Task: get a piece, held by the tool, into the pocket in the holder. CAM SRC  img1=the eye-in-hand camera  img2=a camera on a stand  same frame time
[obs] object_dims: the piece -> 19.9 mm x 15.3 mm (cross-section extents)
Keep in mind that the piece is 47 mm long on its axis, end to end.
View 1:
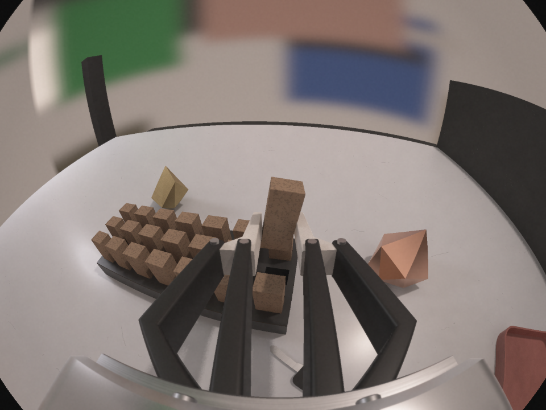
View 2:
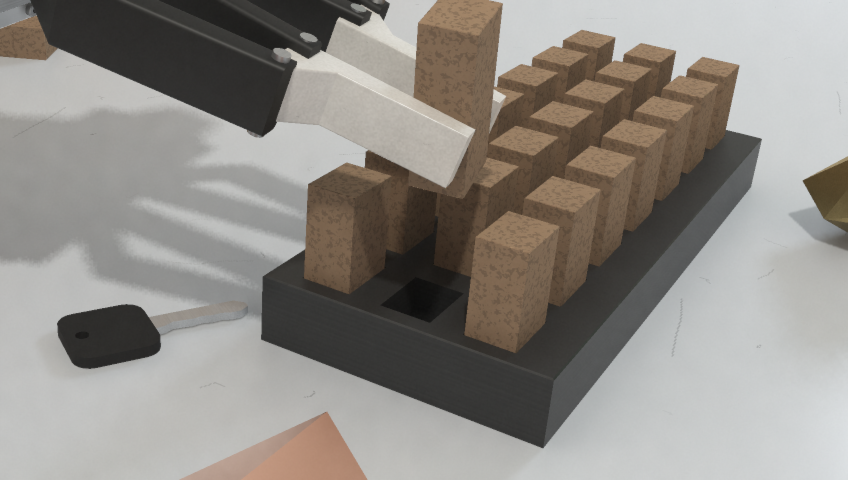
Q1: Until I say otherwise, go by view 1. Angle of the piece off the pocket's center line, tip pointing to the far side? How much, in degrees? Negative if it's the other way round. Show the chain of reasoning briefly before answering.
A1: If it were straight, the piece would be seen about 43° from end-on
It's seen about 46° from end-on
Its top leans 46 - 43 = 3° to the far side, so its tip points to the near side
Answer: -3

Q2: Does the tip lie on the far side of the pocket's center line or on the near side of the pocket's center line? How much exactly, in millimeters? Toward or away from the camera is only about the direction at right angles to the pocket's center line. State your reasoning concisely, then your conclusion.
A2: View 1: tip at (274, 241), pocket at (276, 275)
View 2: tip at (447, 173), pocket at (422, 299)
Let g be the gap along the axis, d the offset away from view 1's camera, and s the offset to the right in view 1
s ≈ -0.9 mm
In view 1 it looks 24.4 mm out along the axis: 0.55 g + 0.84 d = 24.4
In view 2 it looks 34.1 mm out along the axis: 0.87 g - 0.13 d - 0.47 s = 34.1
Solving: g = 39.2 mm, d = 3.4 mm
Answer: far side, 3.4 mm

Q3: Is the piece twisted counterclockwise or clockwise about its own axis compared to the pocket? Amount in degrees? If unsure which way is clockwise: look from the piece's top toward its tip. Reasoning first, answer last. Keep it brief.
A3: Across its tip, its midline runs from (260, 240) to (288, 243)
Matched to the pocket, that would run from (261, 238) to (288, 245)
So it's rolled about 10° counterclockwise
Answer: counterclockwise, 10°

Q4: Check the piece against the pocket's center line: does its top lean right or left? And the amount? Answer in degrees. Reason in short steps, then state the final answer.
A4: Tip at (274, 241)
30 mm back along its center line: (282, 208)
If it were straight, that would be at (274, 208)
The difference has a component of 8.2 px right
At about 1.6 px/mm, that's 8.2 / 1.6 = 5.1 mm
Its top leans asin(5.1 / 30) = 10° that way, so its tip points left
Answer: right, 10°
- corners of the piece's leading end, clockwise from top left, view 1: (261, 233), (287, 236), (288, 251), (260, 247)
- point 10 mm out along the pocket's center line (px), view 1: (276, 269)
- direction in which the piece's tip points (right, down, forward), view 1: [-0.16, 0.81, 0.56]
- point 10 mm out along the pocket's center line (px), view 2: (425, 268)
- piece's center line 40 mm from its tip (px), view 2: (459, 38)
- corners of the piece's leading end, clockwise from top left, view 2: (433, 149), (486, 162), (463, 199), (408, 185)
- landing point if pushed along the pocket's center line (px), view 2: (435, 300)
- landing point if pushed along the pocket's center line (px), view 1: (275, 272)
